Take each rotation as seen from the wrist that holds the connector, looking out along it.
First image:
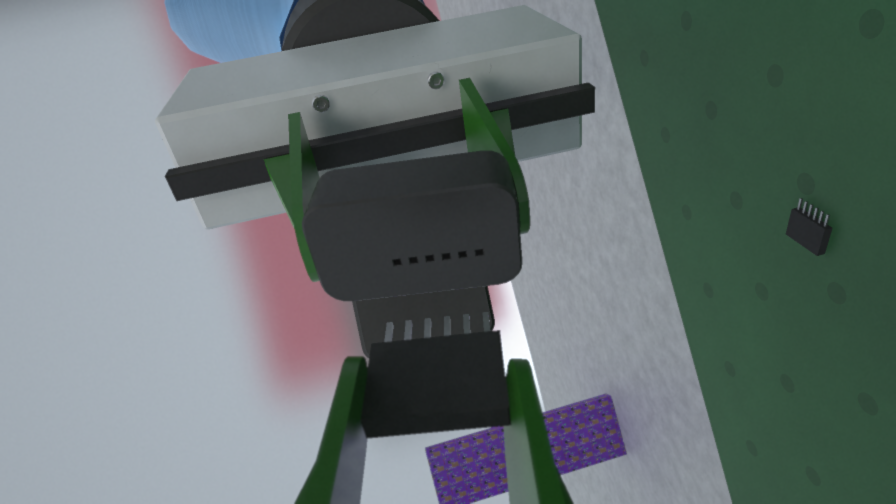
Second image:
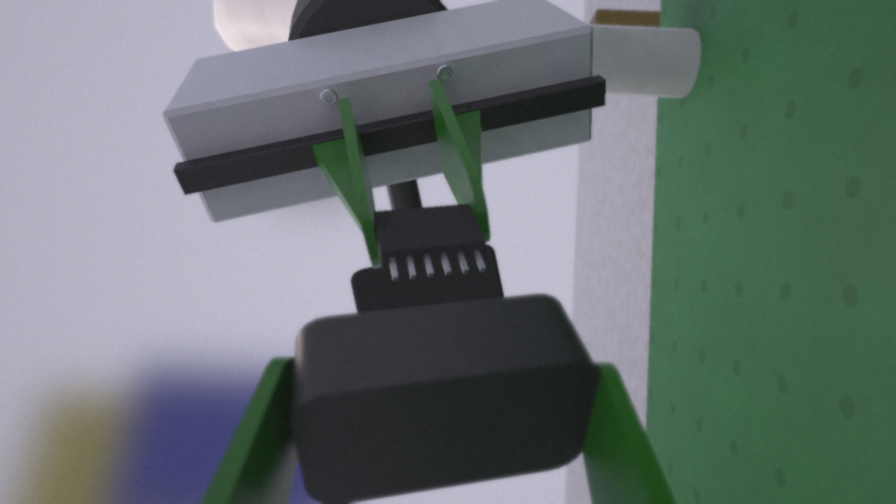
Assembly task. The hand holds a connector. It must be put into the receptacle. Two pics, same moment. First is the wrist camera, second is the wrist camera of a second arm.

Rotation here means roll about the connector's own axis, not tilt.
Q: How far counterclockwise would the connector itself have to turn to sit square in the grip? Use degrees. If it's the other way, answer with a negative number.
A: -9
